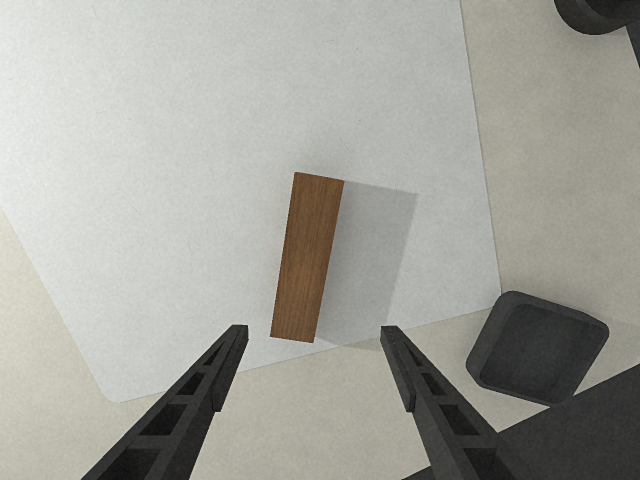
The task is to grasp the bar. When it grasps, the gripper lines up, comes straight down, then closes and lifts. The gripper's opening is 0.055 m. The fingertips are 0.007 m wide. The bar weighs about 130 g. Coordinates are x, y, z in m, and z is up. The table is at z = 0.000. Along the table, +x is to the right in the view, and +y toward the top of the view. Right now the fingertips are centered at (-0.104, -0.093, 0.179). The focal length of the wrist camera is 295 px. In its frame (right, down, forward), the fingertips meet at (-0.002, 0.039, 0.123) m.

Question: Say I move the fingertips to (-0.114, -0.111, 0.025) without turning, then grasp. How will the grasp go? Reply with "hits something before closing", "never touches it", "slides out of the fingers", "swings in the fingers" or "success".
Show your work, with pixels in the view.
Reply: Open fingertips: (276, 260) and (334, 260)
Their height above the table: 0.025 m
Way in: clear.
The fingers overlap it by 0.007 m from their tips.
Width at the pads: 0.044 m
Once gripped, the pads press on it about 10° from head-on.
Weight: about 130 g
Center of mass: (305, 258), 0.001 m horizontally from the middle of where it's gripped
The pads can hold that.
Answer: success
